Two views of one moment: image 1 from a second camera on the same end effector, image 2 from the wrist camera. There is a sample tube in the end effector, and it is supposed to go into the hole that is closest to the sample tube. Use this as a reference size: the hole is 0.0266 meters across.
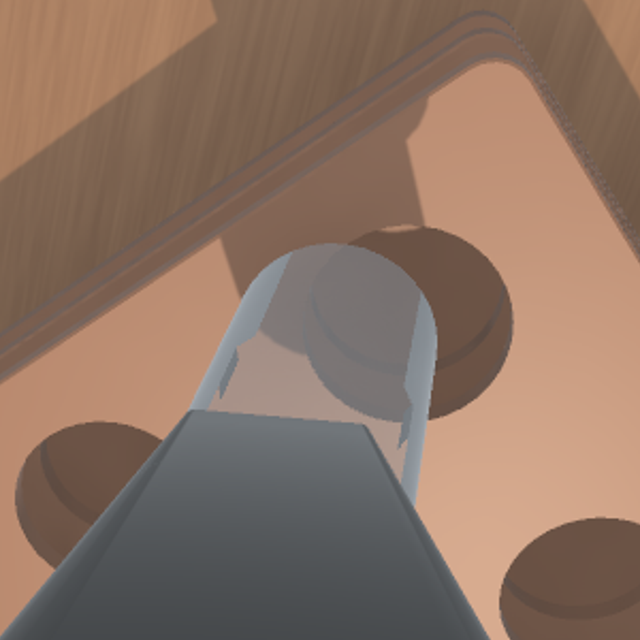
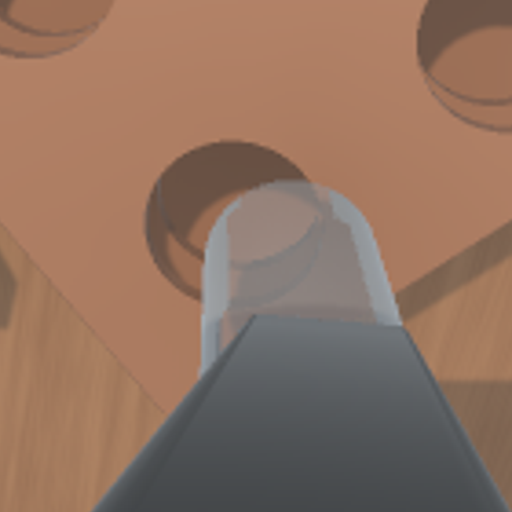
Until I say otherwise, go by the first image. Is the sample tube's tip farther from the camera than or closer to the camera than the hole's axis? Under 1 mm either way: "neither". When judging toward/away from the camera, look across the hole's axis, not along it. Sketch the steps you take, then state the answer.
The first image: tip at (336, 338), hole at (407, 327)
The second image: tip at (290, 260), hole at (233, 227)
Let g be the gap along the axis, d the offset away from the first image's camera, and s the offset to the right in the first image
s ≈ -8.7 mm
In the first image it looks 1.1 mm out along the axis: 0.37 g + 0.93 d + 0.06 s = 1.1
In the second image it looks 3.1 mm out along the axis: 0.35 g - 0.92 d + 0.18 s = 3.1
Solving: g = 8.8 mm, d = -1.7 mm
Final answer: closer

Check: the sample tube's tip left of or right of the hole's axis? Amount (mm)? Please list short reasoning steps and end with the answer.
Tip at (336, 338), hole at (407, 327)
Gap along the axis ≈ 8.8 mm
Pushed straight in, it lands at (339, 312)
Its miss has a component of 68.8 px left
Scale that way ≈ 7.93 px/mm
Offset = 68.8 / 7.93 = 8.7 mm
Final answer: left, 8.7 mm

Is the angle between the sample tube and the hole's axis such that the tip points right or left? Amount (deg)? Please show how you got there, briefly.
Tip at (336, 338)
20 mm back along its center line: (314, 408)
If it were straight, that would be at (328, 408)
The difference has a component of 13.7 px left
At about 9.22 px/mm, that's 13.7 / 9.22 = 1.5 mm
Its back end leans asin(1.5 / 20) = 4° that way, so its tip points right
Final answer: right, 4°

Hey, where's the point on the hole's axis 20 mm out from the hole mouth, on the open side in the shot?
(407, 392)

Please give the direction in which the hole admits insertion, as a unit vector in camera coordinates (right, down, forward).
[0.08, -0.49, 0.87]

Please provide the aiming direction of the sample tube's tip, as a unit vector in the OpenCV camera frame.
[0.15, -0.49, 0.86]

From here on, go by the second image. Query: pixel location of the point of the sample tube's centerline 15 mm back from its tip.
(296, 302)

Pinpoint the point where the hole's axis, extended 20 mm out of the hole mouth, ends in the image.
(223, 279)

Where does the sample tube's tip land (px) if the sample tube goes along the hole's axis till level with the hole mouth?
(292, 238)
